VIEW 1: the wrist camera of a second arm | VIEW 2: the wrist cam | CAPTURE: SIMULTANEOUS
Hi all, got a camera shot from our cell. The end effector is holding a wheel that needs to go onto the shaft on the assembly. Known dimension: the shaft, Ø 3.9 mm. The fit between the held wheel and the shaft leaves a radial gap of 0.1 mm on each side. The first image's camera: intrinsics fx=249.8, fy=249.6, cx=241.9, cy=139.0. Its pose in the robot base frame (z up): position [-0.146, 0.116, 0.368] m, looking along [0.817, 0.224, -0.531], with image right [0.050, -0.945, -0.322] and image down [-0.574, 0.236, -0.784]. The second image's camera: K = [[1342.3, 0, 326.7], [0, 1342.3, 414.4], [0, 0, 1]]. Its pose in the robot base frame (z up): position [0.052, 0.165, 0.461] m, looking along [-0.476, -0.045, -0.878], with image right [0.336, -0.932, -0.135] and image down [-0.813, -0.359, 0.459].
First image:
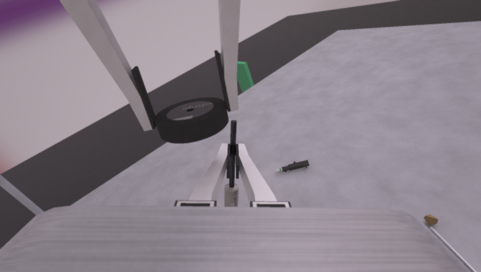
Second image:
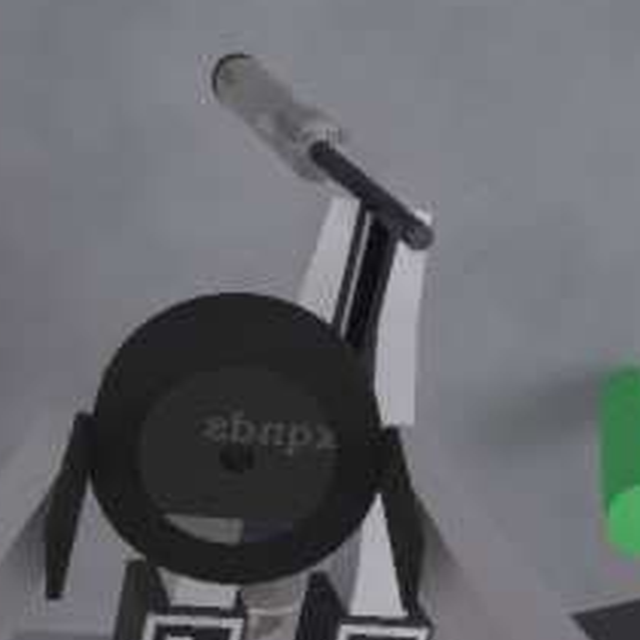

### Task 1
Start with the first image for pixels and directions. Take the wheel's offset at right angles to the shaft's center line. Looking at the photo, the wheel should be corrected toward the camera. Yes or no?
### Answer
No
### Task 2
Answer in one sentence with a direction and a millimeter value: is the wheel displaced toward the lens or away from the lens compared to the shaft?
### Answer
It is displaced 25.2 mm toward the lens.
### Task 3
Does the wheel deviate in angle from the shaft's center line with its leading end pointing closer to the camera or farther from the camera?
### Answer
Farther
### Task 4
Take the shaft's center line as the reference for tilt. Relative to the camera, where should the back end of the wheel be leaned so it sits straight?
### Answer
Away from the camera
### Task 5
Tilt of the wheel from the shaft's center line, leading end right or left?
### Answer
Right
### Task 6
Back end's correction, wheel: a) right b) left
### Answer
a
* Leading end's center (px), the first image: (195, 127)
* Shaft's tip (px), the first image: (233, 120)
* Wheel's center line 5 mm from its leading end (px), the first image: (192, 118)
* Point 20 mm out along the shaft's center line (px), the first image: (234, 89)
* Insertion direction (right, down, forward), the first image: [-0.04, 0.91, 0.42]
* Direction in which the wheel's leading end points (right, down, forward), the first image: [0.16, 0.87, 0.46]
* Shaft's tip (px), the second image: (420, 238)
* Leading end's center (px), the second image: (237, 424)
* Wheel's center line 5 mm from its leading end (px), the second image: (237, 440)
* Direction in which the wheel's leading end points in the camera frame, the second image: [-0.05, -0.42, 0.91]
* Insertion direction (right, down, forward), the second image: [-0.26, -0.40, 0.88]
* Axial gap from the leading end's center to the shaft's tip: 5.7 mm
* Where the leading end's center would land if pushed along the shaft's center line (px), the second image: (228, 406)
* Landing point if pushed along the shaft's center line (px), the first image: (195, 136)
